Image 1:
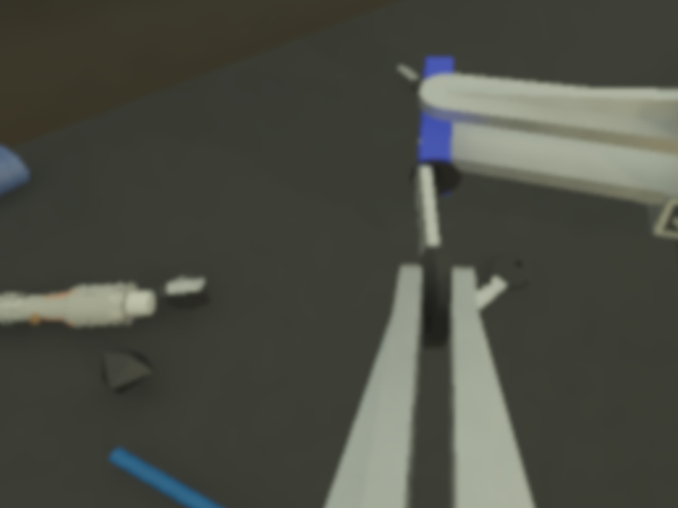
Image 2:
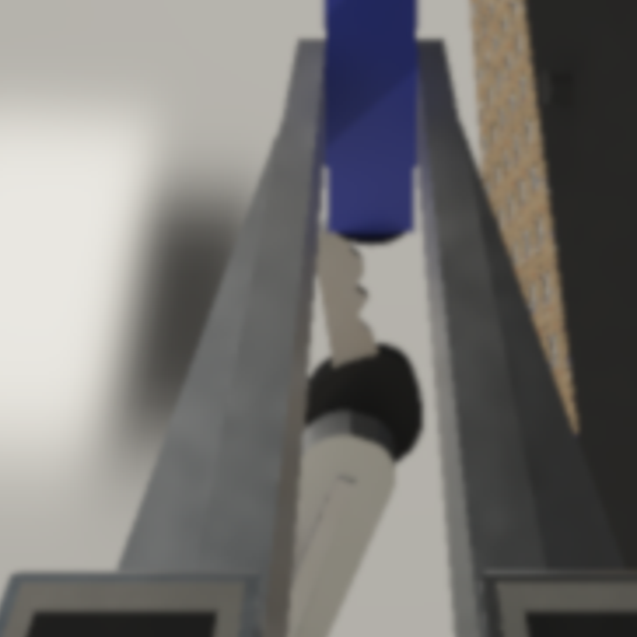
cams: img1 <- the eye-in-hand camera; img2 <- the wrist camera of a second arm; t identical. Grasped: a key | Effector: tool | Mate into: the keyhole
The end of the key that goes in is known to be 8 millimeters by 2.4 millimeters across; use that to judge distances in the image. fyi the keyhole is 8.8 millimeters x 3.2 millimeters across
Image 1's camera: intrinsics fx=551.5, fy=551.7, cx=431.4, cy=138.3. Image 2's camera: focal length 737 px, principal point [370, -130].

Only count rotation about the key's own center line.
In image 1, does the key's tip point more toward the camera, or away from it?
Away
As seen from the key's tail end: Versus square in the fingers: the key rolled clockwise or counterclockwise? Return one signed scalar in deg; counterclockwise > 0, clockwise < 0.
-13.0
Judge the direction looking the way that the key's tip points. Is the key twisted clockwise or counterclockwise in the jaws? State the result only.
Clockwise
